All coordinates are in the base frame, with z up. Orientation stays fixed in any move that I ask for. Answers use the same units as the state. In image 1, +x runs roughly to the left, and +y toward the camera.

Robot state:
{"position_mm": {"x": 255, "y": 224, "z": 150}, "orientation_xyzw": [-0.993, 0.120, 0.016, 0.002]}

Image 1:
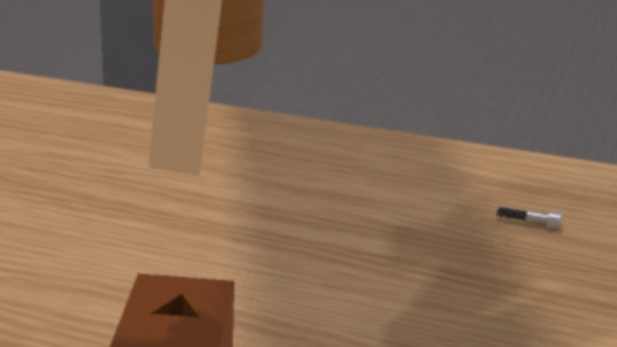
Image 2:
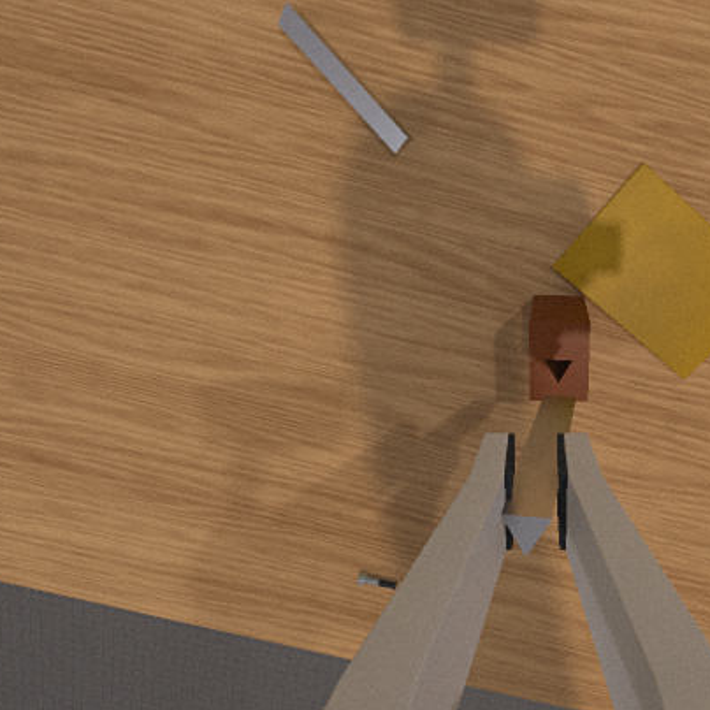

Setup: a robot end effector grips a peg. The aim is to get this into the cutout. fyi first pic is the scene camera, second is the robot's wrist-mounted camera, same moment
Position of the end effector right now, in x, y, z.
{"x": 255, "y": 224, "z": 150}
